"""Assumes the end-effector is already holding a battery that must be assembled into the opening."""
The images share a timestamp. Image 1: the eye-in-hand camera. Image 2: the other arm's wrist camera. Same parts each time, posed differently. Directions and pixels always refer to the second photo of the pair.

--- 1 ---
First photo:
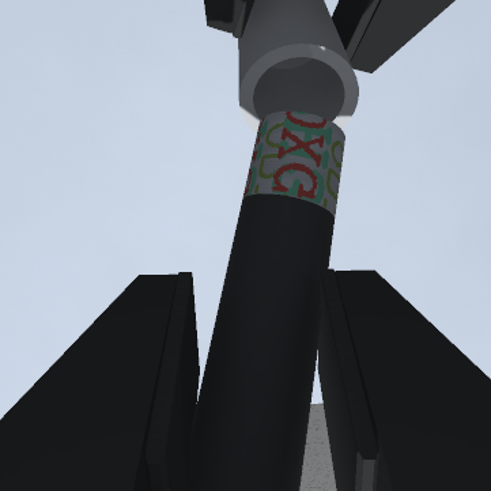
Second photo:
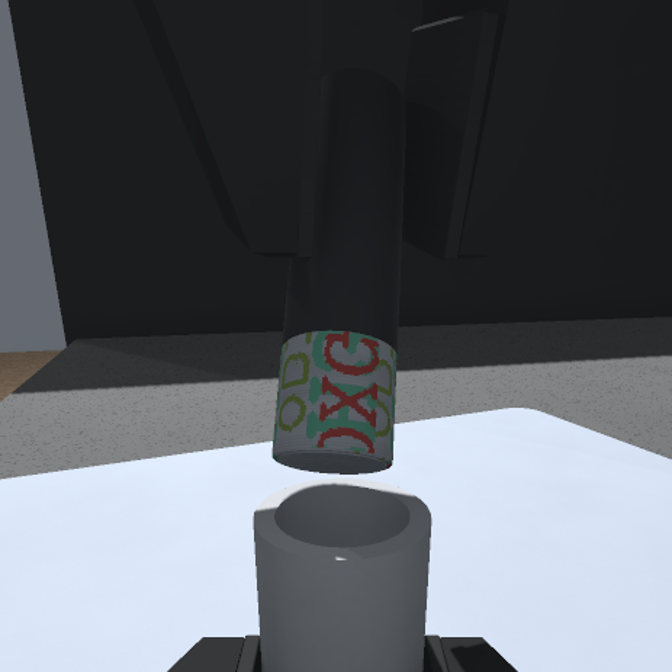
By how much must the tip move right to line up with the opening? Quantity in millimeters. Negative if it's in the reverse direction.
1
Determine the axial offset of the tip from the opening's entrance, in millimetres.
5 mm

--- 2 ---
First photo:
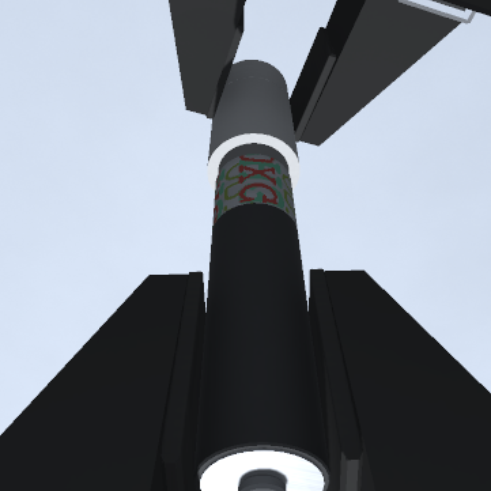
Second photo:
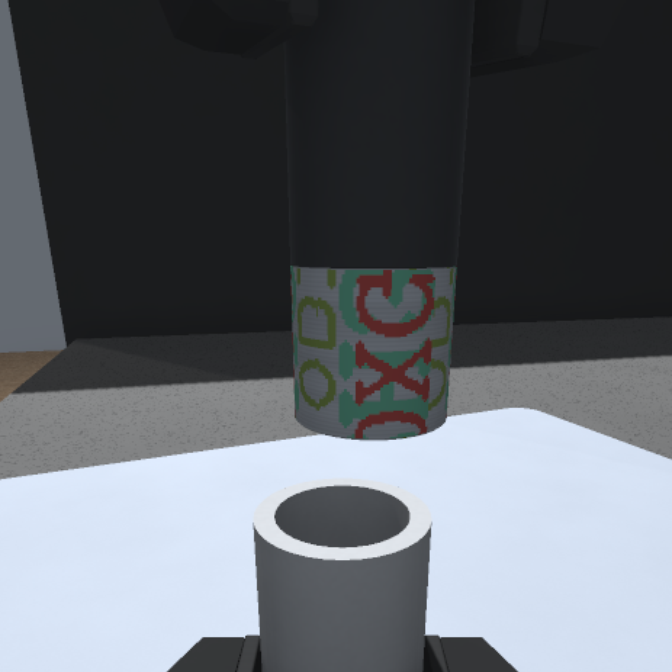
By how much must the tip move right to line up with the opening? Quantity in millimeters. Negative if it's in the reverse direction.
-3
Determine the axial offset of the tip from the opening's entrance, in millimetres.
14 mm
